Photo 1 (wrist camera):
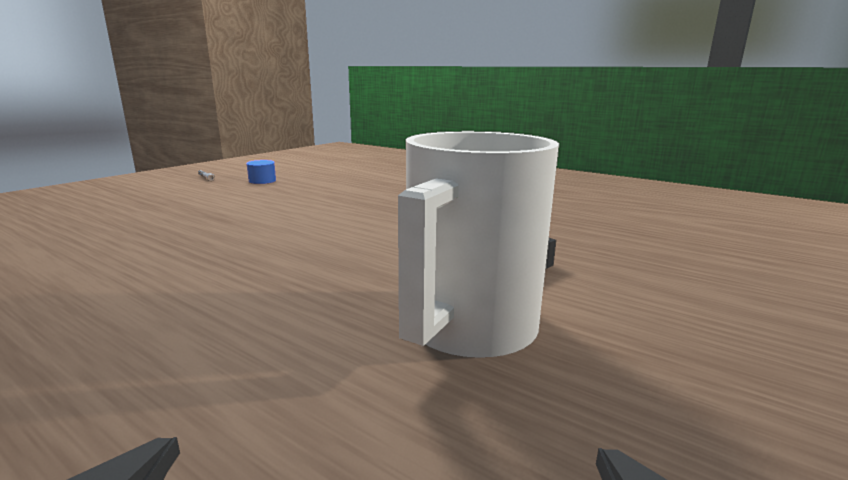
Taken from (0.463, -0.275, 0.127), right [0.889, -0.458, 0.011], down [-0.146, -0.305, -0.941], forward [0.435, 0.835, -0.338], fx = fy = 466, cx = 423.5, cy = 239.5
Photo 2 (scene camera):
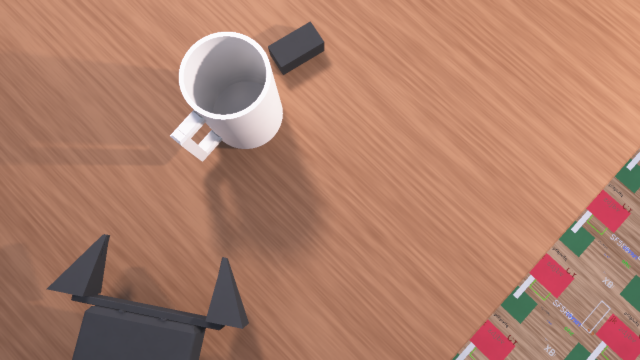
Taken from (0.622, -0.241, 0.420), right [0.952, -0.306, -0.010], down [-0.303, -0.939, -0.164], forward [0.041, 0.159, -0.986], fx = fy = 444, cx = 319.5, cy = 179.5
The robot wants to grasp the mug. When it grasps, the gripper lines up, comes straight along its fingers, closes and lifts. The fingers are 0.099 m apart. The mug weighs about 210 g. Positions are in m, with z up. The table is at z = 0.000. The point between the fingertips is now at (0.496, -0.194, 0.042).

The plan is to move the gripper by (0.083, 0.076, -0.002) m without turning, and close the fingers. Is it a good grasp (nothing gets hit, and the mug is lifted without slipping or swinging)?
Yes.

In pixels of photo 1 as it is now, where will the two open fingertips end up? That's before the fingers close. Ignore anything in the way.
(381, 274) and (600, 278)
